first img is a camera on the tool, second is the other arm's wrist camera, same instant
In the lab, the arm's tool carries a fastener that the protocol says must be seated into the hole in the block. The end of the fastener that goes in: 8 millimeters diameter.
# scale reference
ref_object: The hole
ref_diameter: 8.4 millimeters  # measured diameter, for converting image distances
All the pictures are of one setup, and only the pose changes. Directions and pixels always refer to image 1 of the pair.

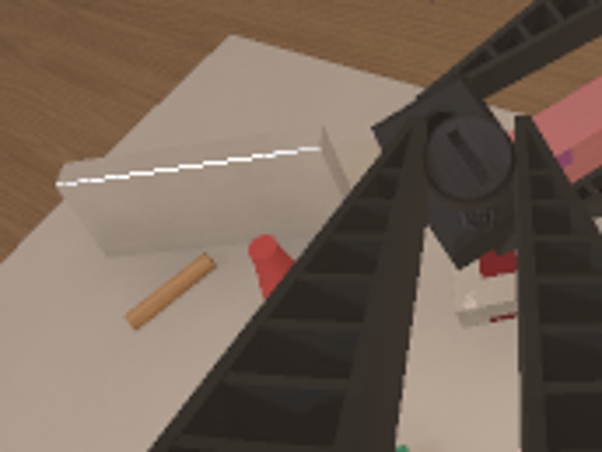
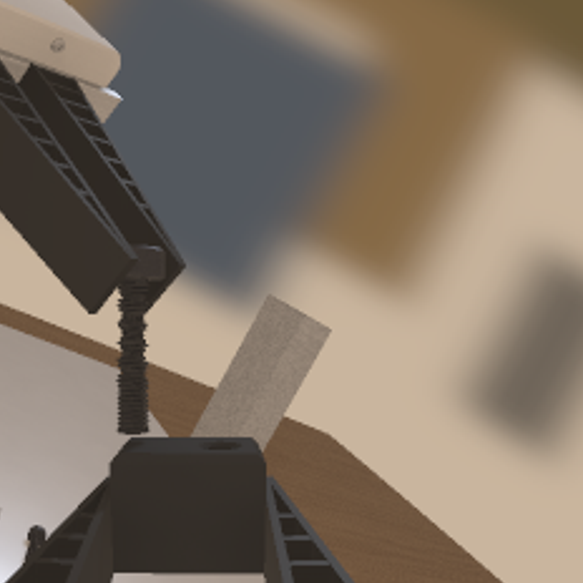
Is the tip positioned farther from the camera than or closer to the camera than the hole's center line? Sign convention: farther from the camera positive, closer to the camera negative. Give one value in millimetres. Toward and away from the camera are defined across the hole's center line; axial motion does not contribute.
-20.8

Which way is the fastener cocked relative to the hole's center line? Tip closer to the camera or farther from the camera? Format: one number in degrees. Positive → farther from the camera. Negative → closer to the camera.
0

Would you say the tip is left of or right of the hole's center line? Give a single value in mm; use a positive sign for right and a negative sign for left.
+3.7

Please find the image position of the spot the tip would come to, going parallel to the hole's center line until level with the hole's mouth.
(478, 216)

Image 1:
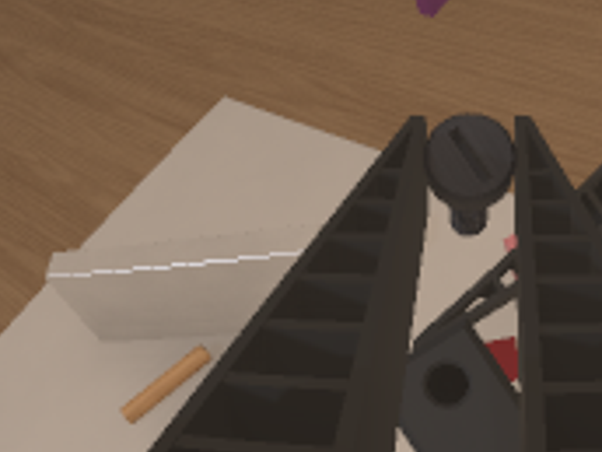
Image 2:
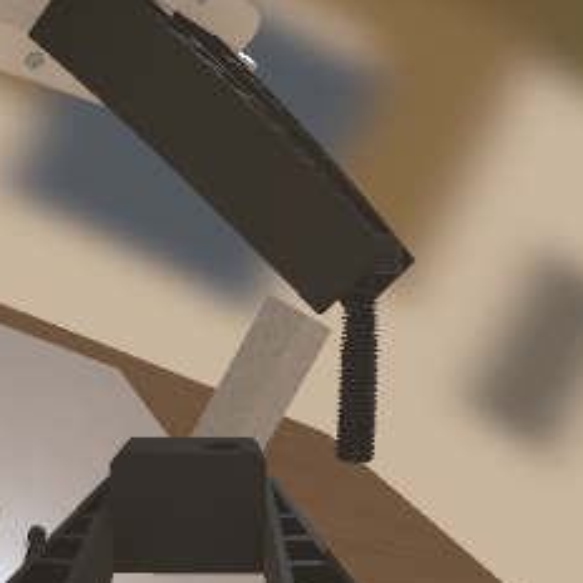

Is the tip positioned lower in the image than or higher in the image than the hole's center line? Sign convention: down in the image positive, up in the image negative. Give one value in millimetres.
-34.4

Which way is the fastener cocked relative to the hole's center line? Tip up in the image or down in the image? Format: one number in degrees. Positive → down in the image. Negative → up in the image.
+2

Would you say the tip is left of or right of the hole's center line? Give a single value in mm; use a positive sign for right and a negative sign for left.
+3.9

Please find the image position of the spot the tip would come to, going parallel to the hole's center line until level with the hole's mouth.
(468, 220)

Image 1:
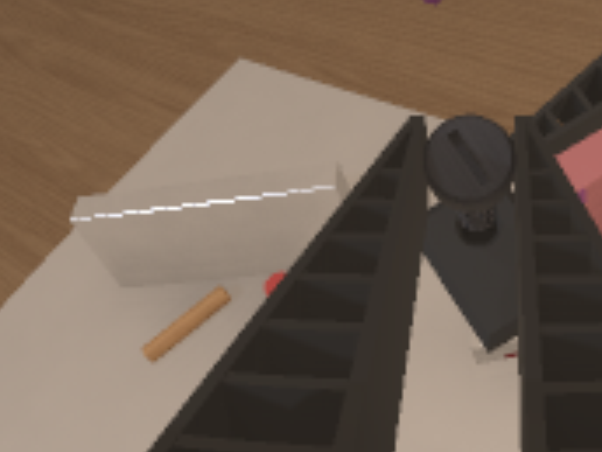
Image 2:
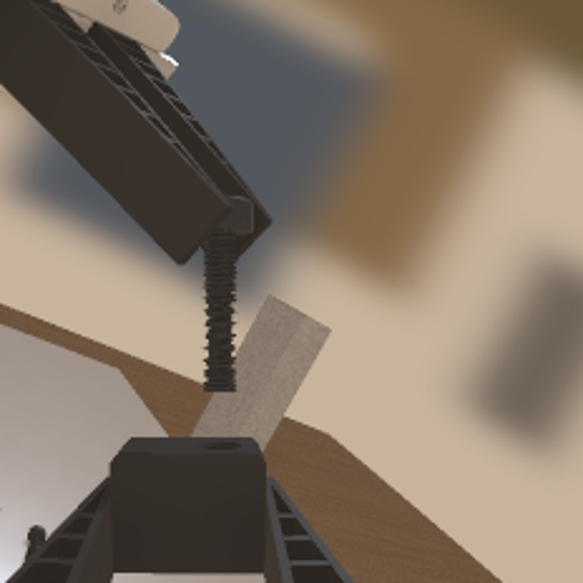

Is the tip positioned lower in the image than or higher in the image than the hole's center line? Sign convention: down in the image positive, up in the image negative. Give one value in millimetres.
0.0

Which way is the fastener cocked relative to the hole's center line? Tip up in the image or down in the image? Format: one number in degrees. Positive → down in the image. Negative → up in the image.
0

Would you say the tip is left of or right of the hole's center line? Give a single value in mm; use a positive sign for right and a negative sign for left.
0.0

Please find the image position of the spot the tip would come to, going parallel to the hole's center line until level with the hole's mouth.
(478, 225)

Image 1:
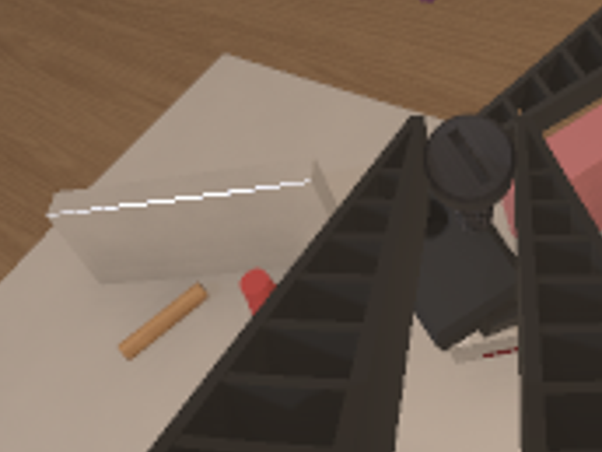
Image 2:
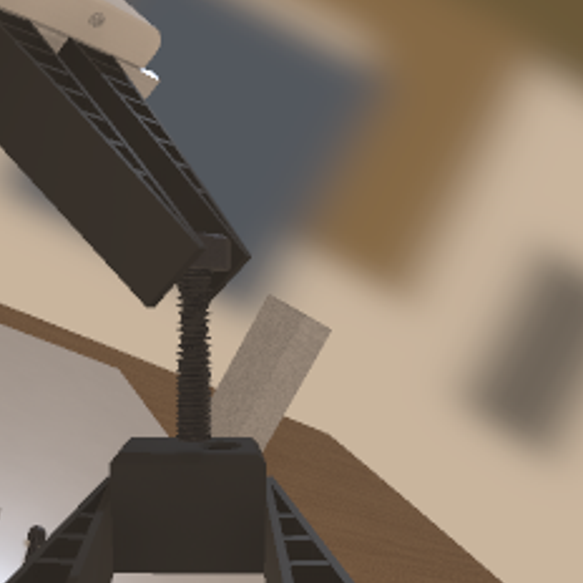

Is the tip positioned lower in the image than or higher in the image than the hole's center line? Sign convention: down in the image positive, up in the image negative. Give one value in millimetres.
+0.3

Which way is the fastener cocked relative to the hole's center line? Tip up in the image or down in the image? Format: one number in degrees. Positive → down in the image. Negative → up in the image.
+1

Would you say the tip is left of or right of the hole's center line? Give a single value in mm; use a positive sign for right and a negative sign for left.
+9.9

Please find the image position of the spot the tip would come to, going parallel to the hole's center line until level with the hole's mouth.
(474, 218)
